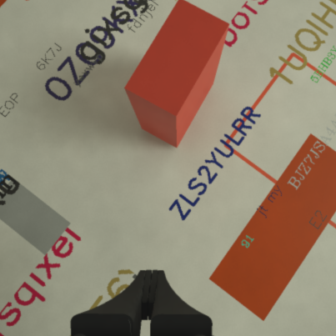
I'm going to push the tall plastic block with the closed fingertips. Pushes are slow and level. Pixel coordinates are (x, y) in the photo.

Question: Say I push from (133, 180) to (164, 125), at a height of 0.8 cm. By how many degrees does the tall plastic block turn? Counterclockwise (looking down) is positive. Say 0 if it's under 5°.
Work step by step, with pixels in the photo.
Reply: In the photo, it goes mostly up.
The center of mass is at (178, 85). Projected to the push's height, it's at (178, 103).
The push's line passes through the center of mass.
Pushing up, through the center of mass, slides it with almost no turn.
Answer: 0
